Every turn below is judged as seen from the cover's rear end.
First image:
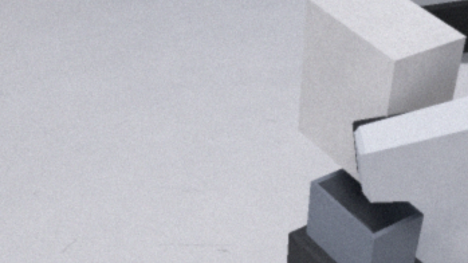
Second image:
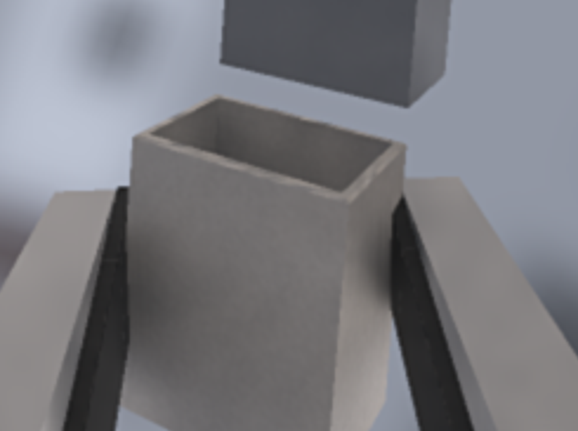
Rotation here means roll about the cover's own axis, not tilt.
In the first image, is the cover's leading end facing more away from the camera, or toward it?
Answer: Away
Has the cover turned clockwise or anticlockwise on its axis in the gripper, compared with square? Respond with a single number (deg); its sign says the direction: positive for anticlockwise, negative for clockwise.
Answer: 29.2
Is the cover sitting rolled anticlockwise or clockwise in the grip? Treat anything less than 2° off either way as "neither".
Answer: Anticlockwise
